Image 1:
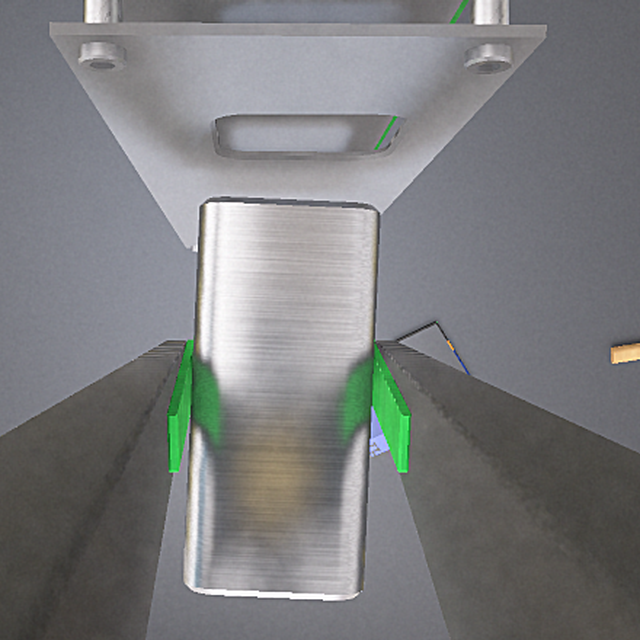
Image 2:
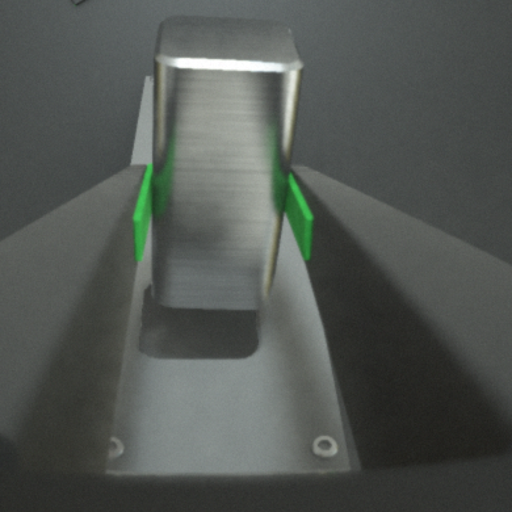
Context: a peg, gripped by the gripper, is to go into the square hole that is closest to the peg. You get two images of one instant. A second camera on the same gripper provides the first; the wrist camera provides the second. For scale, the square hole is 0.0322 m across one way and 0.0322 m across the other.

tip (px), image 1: [288, 212]
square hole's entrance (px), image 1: [307, 139]
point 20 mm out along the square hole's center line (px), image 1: [306, 250]
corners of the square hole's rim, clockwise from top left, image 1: [213, 115], [412, 116], [383, 159], [220, 158]
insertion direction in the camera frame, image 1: [0.00, -1.00, 0.00]
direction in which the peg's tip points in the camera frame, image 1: [0.04, -1.00, 0.00]
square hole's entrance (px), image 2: [198, 314]
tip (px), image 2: [210, 272]
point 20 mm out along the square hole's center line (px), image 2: [199, 259]
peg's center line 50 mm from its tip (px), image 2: [223, 105]
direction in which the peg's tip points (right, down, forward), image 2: [-0.04, 0.85, 0.52]
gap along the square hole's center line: 12.6 mm
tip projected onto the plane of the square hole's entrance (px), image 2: [210, 306]
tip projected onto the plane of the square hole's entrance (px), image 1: [288, 144]

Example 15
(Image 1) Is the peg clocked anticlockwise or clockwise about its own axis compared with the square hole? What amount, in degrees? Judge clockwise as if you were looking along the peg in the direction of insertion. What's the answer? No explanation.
0.0°

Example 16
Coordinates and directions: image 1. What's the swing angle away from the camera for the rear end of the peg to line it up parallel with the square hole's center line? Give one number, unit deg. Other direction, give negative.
-0.3

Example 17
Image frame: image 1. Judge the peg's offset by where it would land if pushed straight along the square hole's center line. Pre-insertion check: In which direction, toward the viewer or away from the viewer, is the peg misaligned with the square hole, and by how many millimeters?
Away from the viewer, 3.4 mm

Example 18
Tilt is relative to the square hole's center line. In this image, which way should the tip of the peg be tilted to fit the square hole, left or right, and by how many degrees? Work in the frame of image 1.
Left, 2.3 degrees

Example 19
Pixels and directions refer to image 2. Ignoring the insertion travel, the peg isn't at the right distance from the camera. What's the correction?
Bring it closer to the camera.
